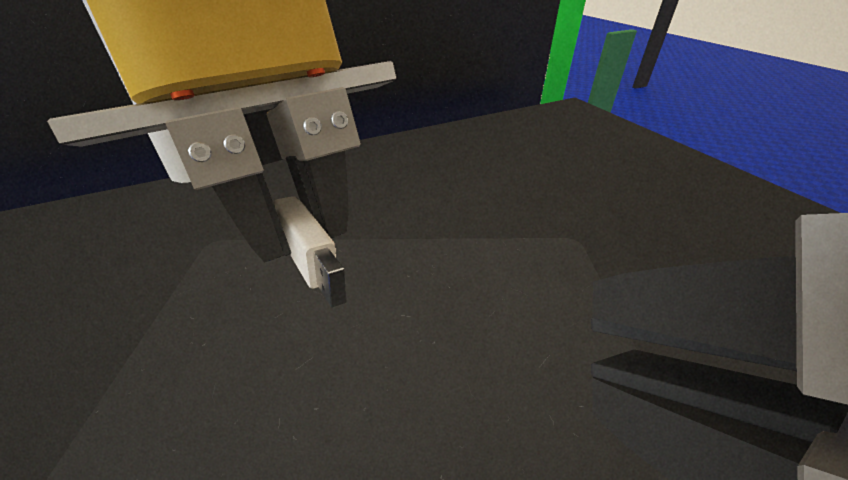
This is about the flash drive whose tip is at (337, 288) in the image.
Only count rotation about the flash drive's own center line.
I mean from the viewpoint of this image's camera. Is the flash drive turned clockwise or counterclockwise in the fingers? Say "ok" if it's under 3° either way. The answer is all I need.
clockwise
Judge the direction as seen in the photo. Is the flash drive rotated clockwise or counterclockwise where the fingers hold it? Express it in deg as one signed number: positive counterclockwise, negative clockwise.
-7
